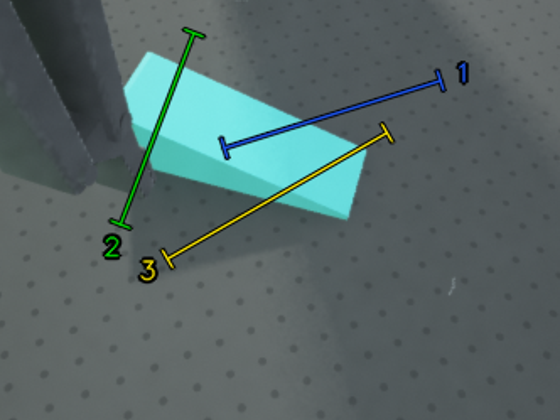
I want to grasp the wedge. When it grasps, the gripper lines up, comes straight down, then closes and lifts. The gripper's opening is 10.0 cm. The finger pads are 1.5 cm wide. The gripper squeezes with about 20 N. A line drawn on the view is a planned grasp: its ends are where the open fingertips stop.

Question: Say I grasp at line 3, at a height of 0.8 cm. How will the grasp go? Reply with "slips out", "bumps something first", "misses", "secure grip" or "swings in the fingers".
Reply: slips out
